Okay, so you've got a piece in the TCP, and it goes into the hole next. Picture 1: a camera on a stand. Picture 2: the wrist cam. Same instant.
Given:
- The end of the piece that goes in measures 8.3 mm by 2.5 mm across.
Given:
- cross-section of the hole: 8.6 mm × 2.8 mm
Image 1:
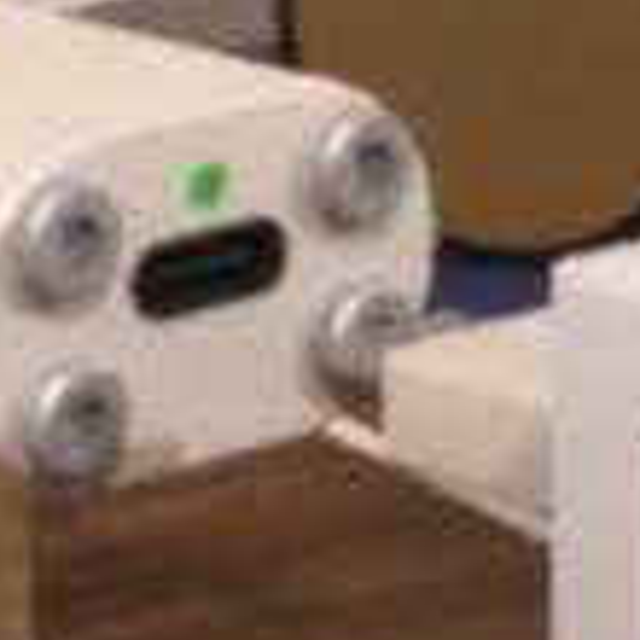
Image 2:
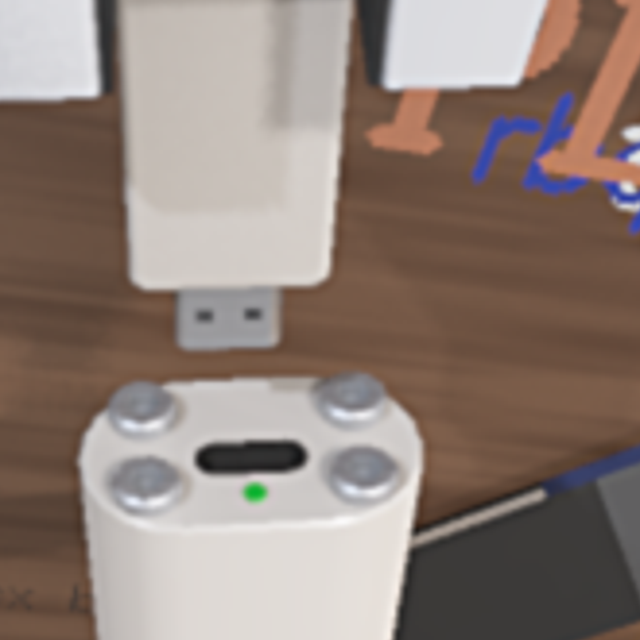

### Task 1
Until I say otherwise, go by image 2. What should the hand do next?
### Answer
Shift the piece 2.2 mm to the right and 2.0 mm nearer to the camera. Then push it straight in.
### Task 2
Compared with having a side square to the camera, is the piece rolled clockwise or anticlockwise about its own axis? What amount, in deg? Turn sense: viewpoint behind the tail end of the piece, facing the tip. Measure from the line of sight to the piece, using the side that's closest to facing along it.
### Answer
3° anticlockwise
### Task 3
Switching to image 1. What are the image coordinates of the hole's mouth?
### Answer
[209, 268]
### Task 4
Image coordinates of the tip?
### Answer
[392, 347]
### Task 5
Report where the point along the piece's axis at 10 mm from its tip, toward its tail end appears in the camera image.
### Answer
[540, 390]
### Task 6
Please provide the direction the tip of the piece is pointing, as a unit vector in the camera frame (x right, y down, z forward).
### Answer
[-0.65, -0.18, 0.74]
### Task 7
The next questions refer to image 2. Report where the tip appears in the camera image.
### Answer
[227, 339]
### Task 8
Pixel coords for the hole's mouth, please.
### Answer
[251, 457]
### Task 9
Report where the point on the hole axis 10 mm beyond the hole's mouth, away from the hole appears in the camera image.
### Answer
[254, 364]
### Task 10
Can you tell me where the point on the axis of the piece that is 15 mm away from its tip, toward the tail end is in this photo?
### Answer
[230, 165]
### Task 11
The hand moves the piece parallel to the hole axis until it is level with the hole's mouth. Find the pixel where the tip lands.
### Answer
[225, 440]
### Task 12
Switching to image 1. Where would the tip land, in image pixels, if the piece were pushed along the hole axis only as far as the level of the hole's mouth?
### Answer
[244, 303]
